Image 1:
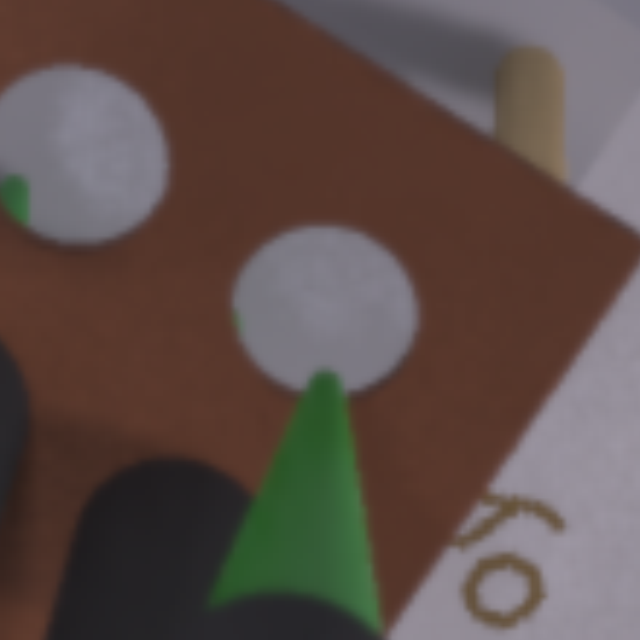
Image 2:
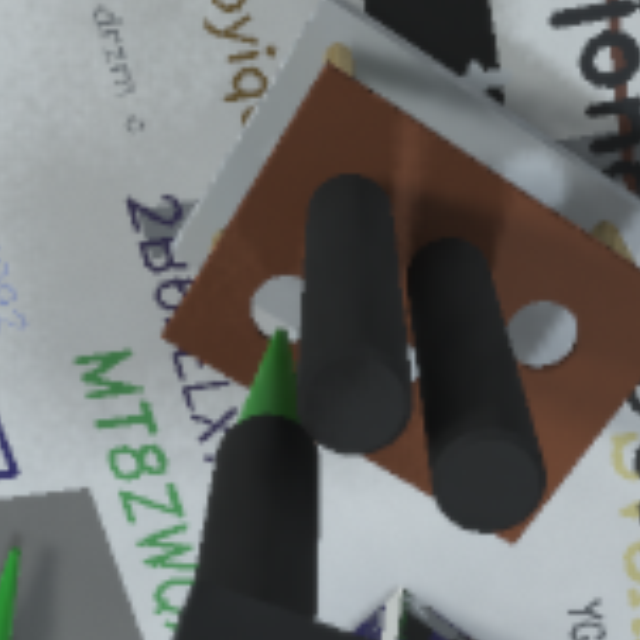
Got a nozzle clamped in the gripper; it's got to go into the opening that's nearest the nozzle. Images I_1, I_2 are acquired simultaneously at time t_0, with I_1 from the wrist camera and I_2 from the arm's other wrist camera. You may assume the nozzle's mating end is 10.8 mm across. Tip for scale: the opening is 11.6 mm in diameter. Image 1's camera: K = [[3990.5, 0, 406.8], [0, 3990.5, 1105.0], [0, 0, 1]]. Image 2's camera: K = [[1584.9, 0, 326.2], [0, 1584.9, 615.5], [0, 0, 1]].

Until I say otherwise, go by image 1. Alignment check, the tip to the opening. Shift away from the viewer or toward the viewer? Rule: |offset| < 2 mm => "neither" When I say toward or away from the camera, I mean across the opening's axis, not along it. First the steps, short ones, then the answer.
Image 1: tip at (325, 387), opening at (323, 318)
Image 2: tip at (281, 334), opening at (287, 311)
Let g be the gap along the axis, d the offset away from image 1's camera, and s the offset to the right in image 1
s ≈ 0.7 mm
In image 1 it looks 4.0 mm out along the axis: 0.31 g + 0.95 d = 4.0
In image 2 it looks 3.4 mm out along the axis: 0.32 g - 0.95 d - 0.06 s = 3.4
Solving: g = 11.8 mm, d = 0.4 mm
Answer: neither
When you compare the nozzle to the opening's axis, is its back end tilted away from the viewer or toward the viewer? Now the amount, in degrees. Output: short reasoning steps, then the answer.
Tip at (325, 387)
30 mm back along its center line: (300, 573)
If it were straight, that would be at (298, 570)
The difference has a component of 3.3 px away from the viewer
At about 17.68 px/mm, that's 3.3 / 17.68 = 0.2 mm
Its back end leans asin(0.2 / 30) = 0° that way
Answer: 0°
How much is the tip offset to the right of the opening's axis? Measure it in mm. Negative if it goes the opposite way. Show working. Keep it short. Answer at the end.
Tip at (325, 387), opening at (323, 318)
Gap along the axis ≈ 11.9 mm
Pushed straight in, it lands at (333, 325)
Its miss has a component of 10.9 px to the right
Scale that way ≈ 16.09 px/mm
Offset = 10.9 / 16.09 = 0.7 mm
Answer: +0.7
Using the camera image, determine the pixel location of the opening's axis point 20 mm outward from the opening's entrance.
(307, 425)
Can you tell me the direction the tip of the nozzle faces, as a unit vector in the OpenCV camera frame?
[0.03, -0.49, 0.87]
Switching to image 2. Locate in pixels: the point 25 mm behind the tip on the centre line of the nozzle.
(275, 394)
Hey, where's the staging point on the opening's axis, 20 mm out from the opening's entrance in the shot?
(283, 355)
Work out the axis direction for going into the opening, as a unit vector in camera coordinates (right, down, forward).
[0.01, -0.49, 0.87]
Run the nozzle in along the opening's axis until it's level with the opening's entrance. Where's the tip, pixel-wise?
(283, 309)
